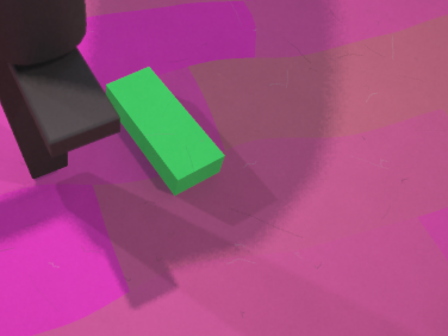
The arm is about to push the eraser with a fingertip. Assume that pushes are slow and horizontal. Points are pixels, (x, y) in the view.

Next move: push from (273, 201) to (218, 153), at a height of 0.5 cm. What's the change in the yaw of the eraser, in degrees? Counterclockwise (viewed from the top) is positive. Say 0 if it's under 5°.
0
